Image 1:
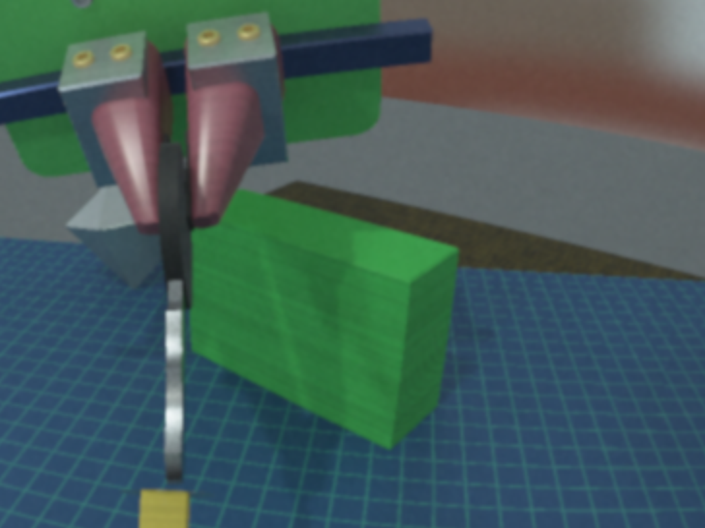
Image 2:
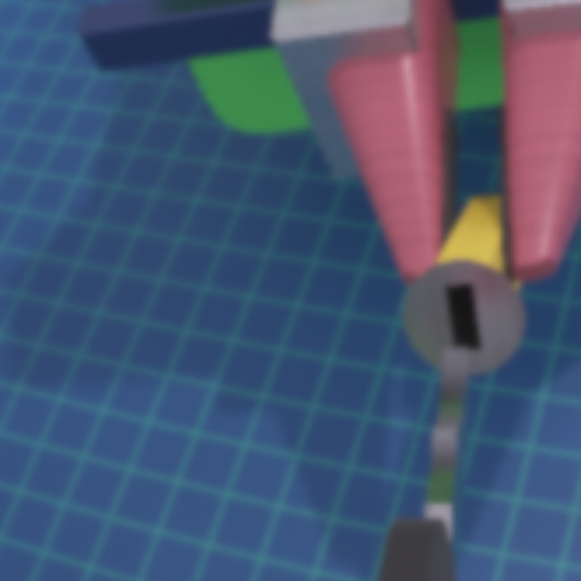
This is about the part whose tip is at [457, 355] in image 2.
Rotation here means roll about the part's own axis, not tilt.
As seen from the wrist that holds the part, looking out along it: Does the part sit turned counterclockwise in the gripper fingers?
yes
